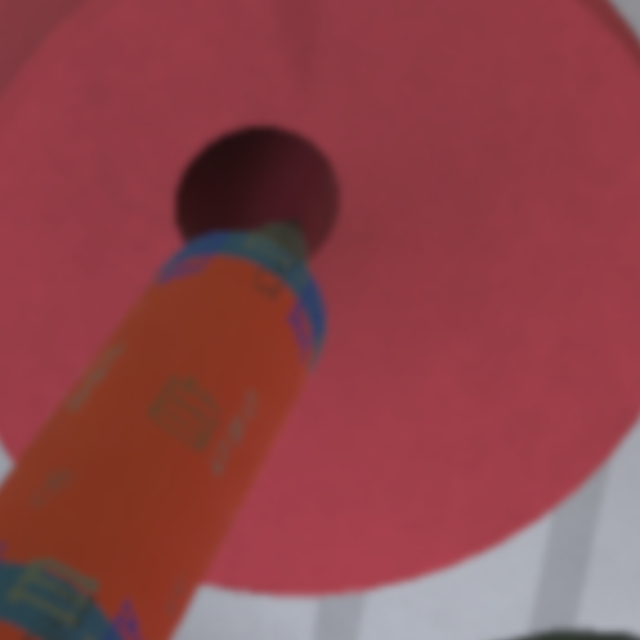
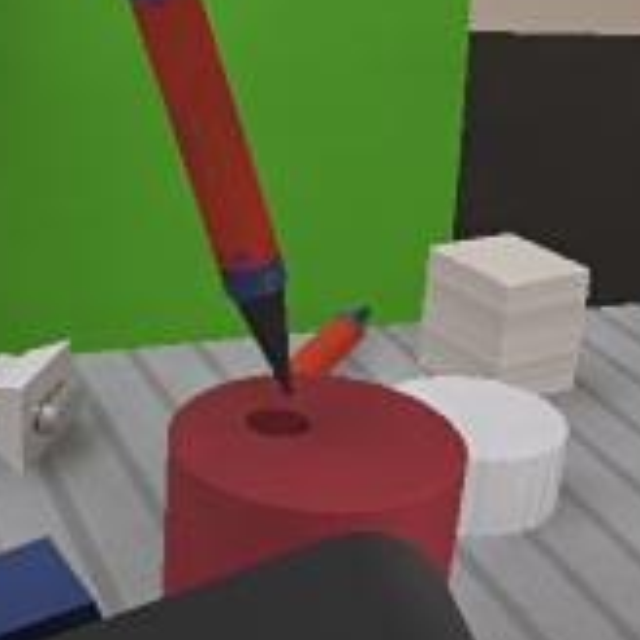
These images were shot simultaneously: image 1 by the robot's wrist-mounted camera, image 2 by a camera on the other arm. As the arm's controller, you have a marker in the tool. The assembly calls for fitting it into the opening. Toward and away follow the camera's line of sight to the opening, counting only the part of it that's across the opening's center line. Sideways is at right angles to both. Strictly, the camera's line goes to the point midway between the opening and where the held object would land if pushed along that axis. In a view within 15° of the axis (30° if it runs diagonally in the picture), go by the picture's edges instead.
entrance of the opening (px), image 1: (256, 203)
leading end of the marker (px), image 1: (294, 226)
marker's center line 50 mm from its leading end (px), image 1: (163, 434)
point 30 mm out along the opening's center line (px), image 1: (308, 358)
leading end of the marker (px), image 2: (288, 394)
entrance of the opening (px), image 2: (278, 422)
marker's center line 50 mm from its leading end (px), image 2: (220, 170)
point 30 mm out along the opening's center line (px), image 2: (287, 286)
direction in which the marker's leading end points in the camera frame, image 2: [0.34, 0.84, 0.42]
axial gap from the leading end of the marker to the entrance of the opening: 5.9 mm
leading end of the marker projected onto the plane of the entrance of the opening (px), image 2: (286, 420)
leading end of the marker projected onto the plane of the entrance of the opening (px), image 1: (284, 198)
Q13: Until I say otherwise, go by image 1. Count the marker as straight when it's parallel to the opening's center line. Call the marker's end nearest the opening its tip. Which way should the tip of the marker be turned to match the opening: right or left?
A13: Left
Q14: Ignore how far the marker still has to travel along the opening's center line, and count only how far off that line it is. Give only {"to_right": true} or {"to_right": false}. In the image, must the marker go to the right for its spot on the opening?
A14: {"to_right": false}
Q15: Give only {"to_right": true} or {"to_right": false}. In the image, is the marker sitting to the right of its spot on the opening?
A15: {"to_right": true}
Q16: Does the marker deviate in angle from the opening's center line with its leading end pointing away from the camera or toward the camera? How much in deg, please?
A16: away, 12°
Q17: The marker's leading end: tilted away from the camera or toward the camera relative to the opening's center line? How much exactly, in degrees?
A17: away, 12°
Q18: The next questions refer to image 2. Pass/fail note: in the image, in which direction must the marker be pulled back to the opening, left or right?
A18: Left
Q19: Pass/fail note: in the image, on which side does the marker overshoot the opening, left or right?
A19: Right
